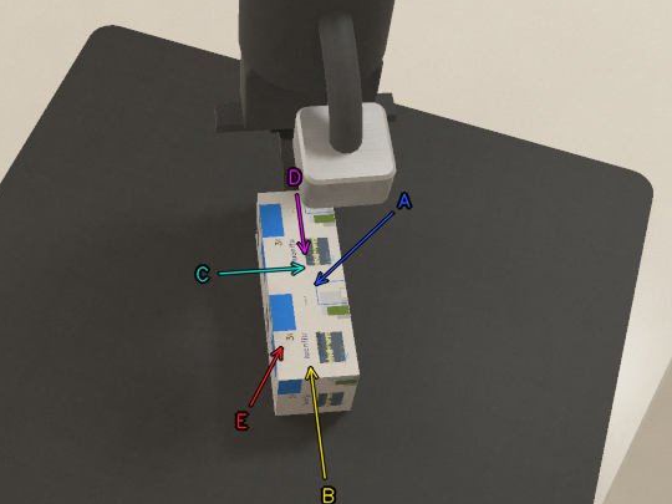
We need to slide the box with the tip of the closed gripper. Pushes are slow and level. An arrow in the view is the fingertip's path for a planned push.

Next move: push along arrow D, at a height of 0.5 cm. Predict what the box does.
It slides along with almost no turn.
